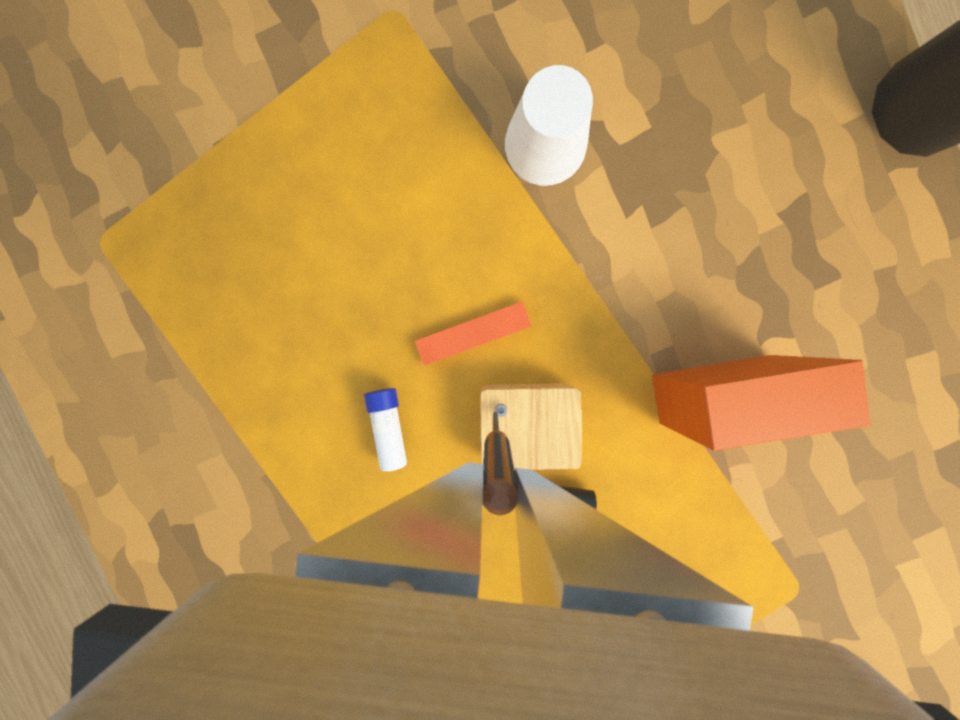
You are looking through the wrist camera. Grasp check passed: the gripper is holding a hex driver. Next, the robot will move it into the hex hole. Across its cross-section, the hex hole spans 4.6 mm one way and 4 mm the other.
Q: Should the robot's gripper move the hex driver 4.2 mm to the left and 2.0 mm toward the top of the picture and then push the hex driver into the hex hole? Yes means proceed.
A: No. That move goes the wrong way. Roll the hex driver 6.8° anticlockwise, as seen from its back end. Move the hex driver 4.2 mm to the right and 2.0 mm toward the top of the picture. Then push it straight in.
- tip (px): (495, 414)
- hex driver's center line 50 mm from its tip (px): (496, 431)
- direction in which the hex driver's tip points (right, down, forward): [0.03, -0.05, 1.00]
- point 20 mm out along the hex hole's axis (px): (502, 416)
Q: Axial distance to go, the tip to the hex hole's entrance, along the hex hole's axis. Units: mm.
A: Unclear when looking along the axis: roughly 0 to 14 mm. A side view would help.
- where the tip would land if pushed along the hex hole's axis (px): (495, 413)
